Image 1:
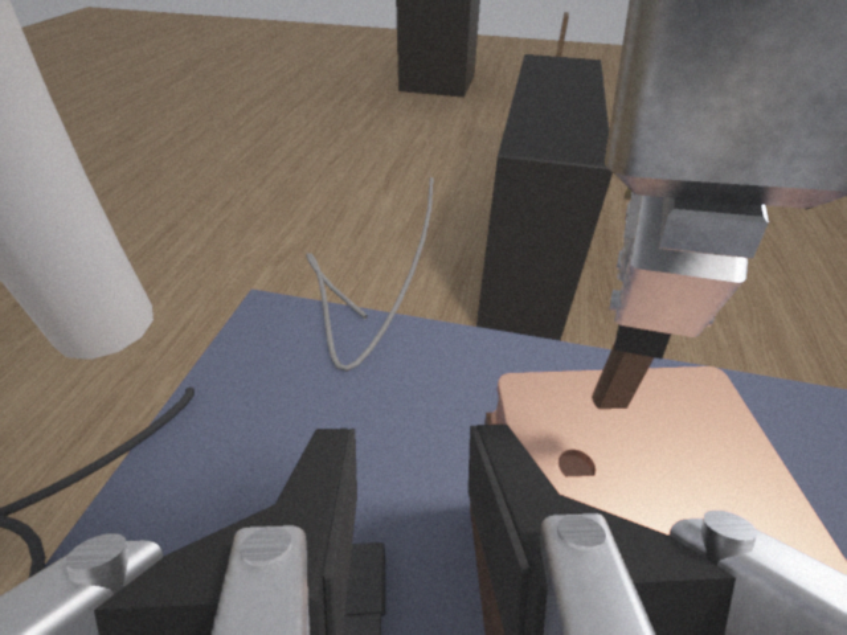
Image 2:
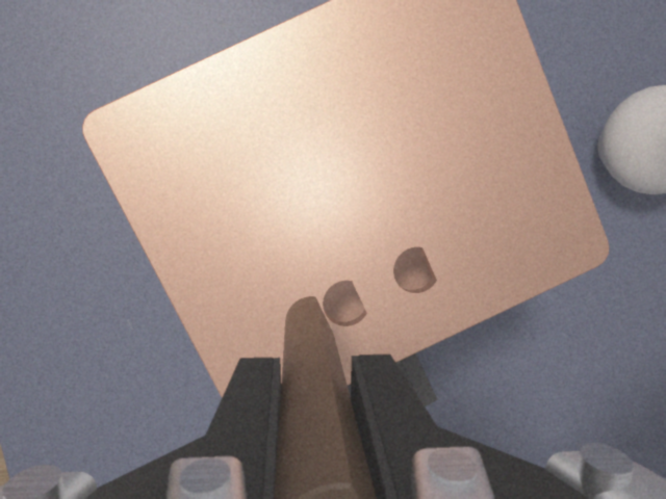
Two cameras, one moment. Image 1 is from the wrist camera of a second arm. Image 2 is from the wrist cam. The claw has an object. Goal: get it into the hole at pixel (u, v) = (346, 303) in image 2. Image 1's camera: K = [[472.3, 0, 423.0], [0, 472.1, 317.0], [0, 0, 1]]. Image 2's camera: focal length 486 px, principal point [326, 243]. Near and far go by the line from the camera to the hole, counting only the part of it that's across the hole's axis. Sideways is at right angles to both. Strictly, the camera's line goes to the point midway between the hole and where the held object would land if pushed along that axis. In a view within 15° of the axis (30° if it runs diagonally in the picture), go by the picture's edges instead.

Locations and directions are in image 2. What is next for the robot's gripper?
Move the object 11 mm to the right and 3 mm toward the bottom of the picture. Then push it straight in.
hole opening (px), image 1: [576, 465]
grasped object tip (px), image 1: [609, 401]
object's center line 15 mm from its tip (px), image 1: [623, 373]
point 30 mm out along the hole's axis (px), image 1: [599, 419]
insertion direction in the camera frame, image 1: [-0.01, 0.71, 0.70]
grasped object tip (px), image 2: [311, 321]
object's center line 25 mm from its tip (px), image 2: [316, 361]
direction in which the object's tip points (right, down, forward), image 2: [-0.07, -0.12, 0.99]
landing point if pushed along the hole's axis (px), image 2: [307, 294]
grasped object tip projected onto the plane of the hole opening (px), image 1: [589, 443]
